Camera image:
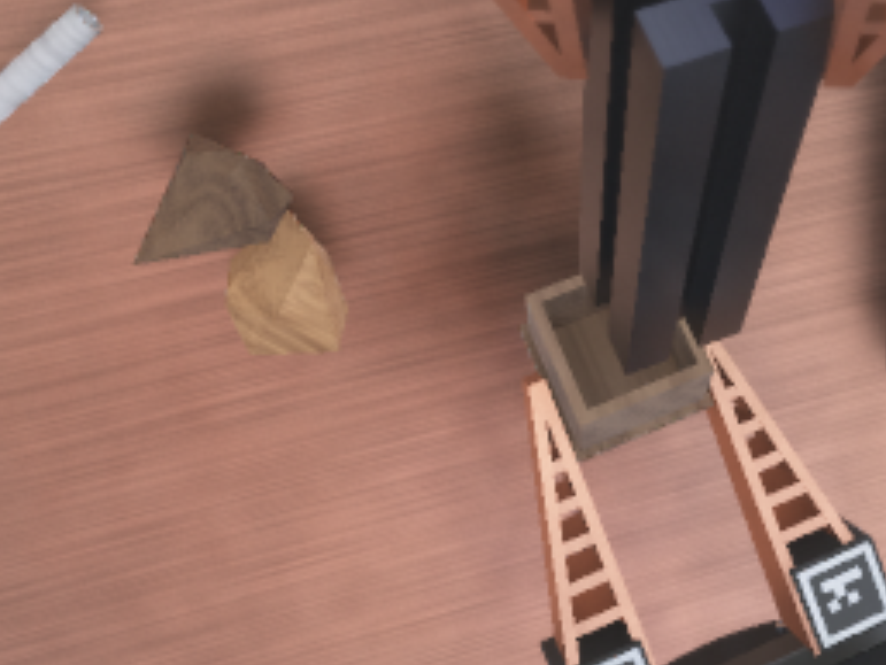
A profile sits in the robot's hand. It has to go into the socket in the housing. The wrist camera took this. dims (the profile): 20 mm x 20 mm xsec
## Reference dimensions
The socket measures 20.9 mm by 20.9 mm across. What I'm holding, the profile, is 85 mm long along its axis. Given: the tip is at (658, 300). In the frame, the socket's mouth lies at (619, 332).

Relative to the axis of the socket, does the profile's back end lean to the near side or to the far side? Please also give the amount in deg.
6° to the far side
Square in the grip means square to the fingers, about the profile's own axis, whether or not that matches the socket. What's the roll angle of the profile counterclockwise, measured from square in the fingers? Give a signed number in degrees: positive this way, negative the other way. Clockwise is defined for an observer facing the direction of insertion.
26
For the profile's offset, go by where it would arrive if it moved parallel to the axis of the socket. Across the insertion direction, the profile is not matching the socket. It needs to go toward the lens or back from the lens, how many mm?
Toward the lens, 1.1 mm.
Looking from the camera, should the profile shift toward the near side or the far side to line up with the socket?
Near side
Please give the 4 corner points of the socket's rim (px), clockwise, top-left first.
(541, 302), (650, 258), (698, 363), (587, 410)
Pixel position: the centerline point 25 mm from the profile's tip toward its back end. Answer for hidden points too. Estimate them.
(670, 230)
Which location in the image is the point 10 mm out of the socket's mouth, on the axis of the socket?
(621, 315)
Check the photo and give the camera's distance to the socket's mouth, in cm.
22.6 cm
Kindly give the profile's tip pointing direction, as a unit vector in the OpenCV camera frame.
[-0.06, 0.46, 0.88]
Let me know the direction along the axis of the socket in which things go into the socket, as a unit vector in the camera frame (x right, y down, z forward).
[-0.05, 0.37, 0.93]
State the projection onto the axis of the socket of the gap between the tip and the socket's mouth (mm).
17.7
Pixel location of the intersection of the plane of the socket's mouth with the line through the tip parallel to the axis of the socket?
(652, 331)
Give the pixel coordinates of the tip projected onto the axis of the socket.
(623, 301)
